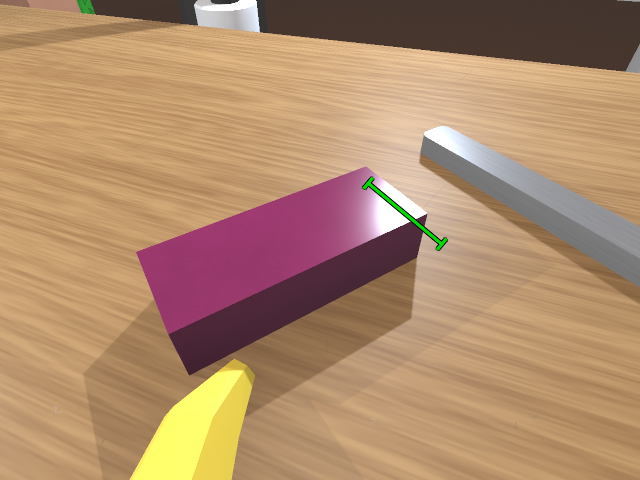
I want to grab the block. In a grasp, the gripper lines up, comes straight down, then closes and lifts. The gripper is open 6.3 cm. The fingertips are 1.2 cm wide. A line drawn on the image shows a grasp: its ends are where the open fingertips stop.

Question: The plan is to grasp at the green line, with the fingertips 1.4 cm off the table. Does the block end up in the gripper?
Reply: No.

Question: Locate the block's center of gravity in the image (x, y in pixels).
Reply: (290, 255)
